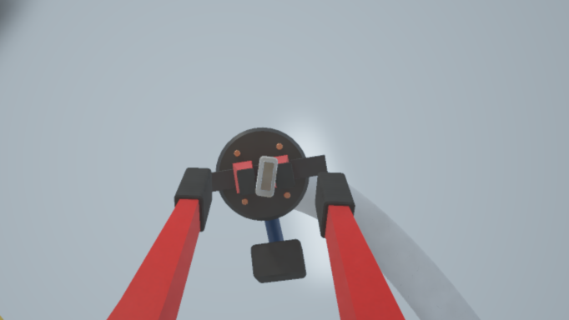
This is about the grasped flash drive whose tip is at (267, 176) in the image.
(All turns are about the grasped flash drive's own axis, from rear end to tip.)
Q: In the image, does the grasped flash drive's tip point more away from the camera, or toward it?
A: Toward
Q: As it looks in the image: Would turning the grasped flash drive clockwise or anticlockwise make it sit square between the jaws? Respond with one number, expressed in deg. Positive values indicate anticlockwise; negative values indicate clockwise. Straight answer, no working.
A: 17
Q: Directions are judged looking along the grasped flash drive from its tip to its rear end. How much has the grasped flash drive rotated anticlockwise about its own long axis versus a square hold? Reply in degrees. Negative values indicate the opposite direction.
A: -17
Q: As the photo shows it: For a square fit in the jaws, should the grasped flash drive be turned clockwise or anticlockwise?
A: Anticlockwise
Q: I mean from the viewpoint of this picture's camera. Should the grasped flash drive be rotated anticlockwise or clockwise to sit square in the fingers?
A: Anticlockwise
